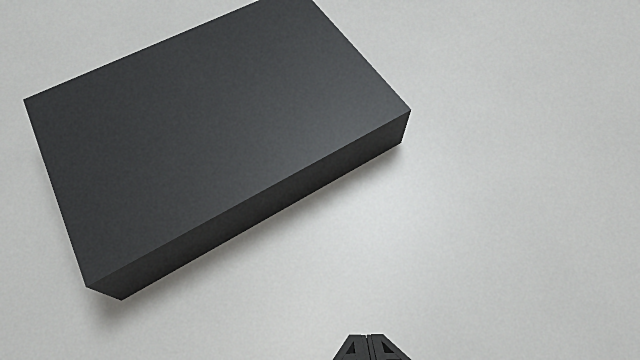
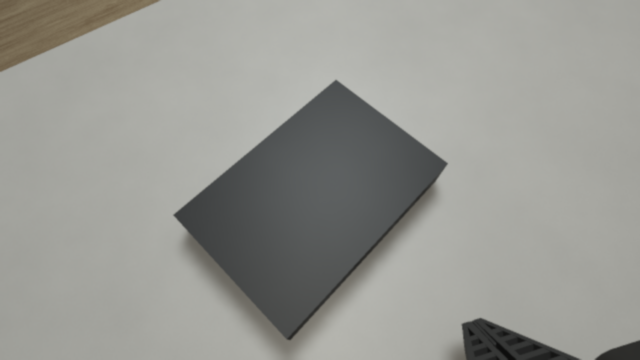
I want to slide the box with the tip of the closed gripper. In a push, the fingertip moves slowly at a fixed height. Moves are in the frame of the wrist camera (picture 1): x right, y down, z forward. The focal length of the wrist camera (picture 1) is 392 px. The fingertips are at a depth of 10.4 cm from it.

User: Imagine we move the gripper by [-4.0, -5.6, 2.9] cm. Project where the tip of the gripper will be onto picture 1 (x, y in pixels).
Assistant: [239, 154]

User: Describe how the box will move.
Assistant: It slides along with almost no turn.
